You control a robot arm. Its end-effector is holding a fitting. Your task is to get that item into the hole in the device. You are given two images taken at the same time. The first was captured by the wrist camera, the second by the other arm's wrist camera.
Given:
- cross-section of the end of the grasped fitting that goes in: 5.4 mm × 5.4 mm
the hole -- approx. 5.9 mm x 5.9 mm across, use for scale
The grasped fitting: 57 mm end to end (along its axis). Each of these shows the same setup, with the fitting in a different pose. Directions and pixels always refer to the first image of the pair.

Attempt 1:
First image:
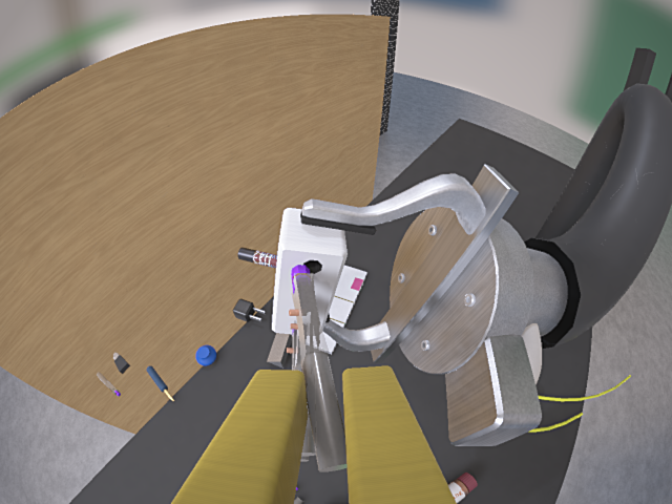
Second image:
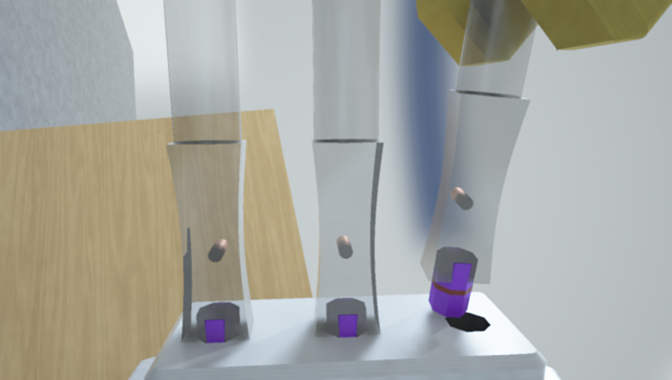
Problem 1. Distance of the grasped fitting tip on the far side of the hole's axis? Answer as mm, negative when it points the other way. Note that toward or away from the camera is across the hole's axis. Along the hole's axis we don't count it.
1.4
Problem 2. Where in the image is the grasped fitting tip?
[299, 271]
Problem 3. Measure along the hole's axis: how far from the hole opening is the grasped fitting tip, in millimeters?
0.6 mm

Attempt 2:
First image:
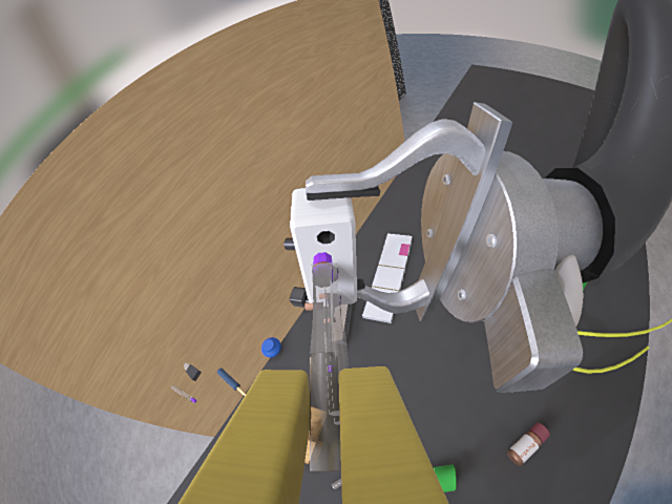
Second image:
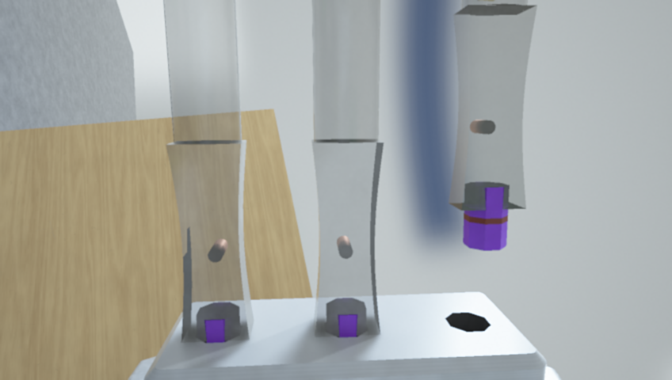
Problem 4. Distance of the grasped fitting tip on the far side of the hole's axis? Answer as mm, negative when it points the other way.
-2.2
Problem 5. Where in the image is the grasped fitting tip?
[322, 258]
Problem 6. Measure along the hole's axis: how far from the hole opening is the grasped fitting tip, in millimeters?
10.9 mm

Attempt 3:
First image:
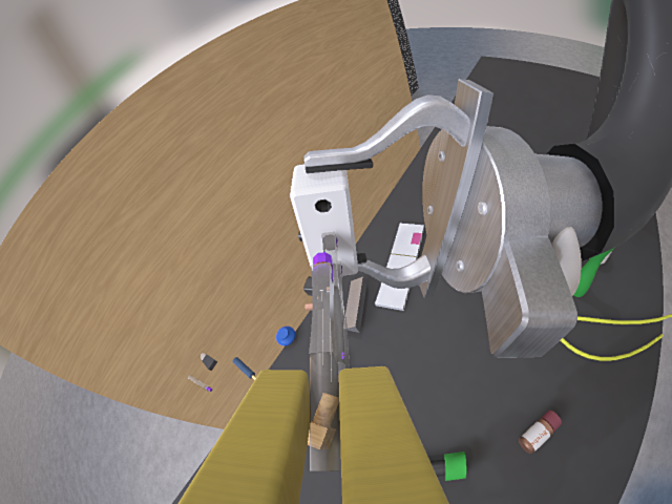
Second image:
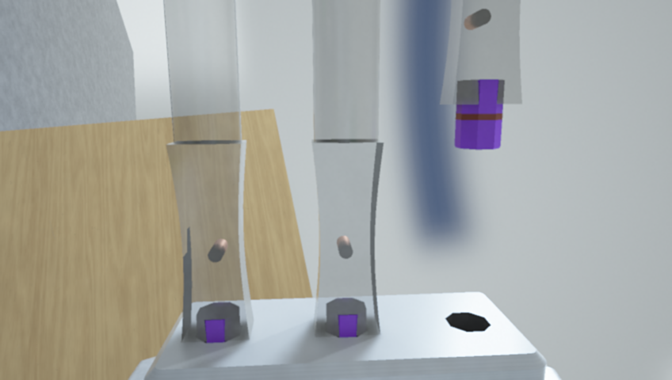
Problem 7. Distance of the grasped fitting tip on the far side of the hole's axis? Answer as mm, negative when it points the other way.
0.0
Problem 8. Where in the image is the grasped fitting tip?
[322, 258]
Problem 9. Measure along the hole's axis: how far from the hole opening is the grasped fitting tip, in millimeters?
24.8 mm

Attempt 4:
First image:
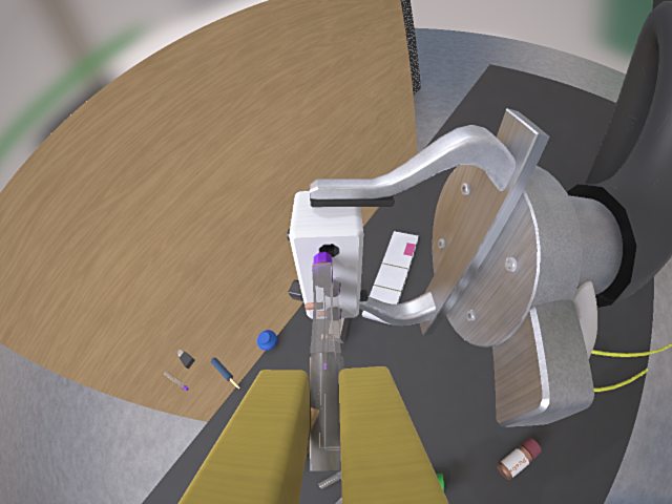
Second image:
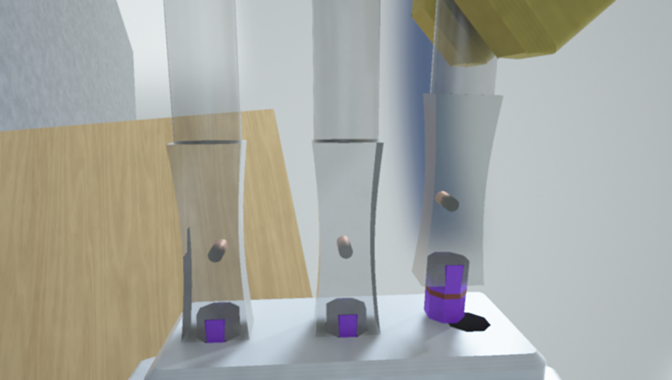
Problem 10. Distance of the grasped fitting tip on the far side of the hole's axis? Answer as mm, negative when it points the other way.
3.0
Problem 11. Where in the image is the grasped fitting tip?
[322, 258]
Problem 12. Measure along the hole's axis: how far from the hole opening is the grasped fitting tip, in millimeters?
0.2 mm

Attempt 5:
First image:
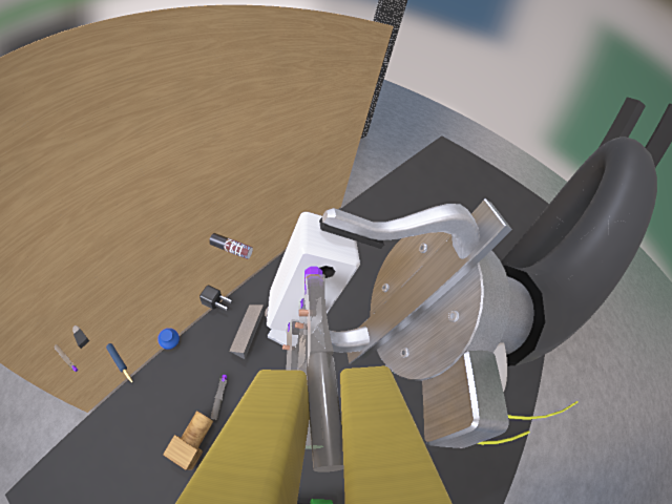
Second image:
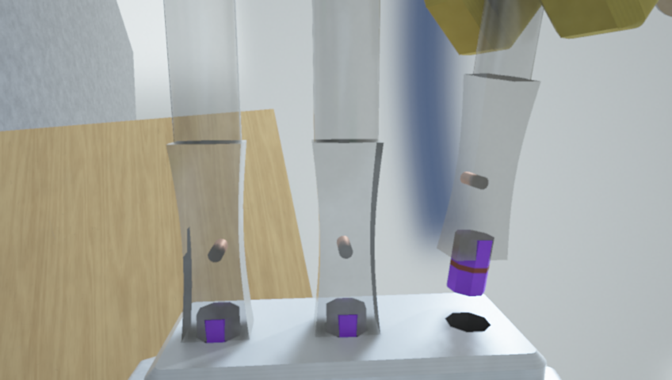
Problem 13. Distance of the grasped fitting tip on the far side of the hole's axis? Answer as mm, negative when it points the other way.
-3.0
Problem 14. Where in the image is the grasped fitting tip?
[313, 272]
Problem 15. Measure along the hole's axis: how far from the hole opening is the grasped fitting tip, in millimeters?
2.7 mm
